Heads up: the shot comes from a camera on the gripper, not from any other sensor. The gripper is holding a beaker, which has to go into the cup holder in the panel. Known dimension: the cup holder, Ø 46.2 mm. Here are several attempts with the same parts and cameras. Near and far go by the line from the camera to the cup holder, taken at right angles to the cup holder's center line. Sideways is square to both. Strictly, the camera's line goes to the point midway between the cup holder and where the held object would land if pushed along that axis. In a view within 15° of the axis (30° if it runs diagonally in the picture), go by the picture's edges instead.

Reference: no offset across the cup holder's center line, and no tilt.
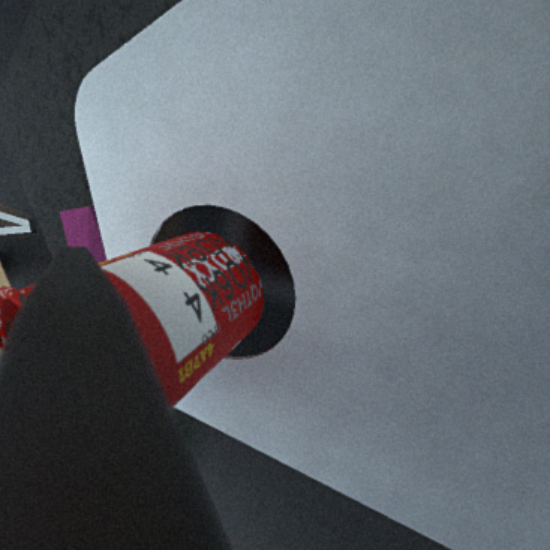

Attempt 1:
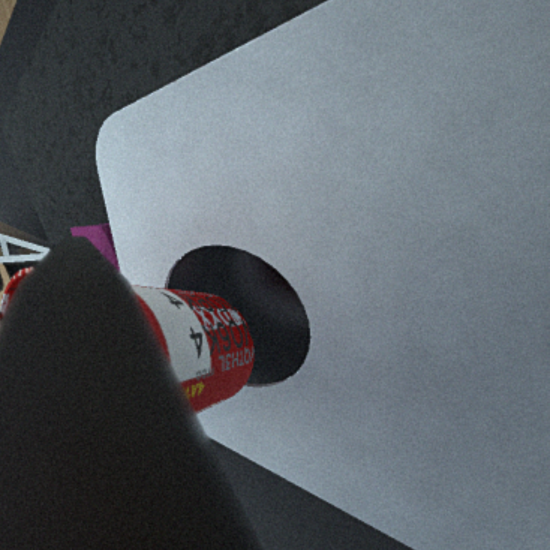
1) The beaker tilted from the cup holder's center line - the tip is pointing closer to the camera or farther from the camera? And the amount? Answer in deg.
14° farther

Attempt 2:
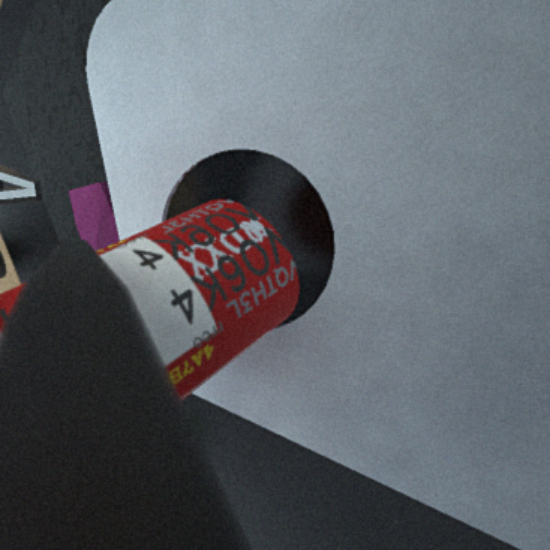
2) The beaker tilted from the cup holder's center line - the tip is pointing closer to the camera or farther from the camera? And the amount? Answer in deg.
17° closer
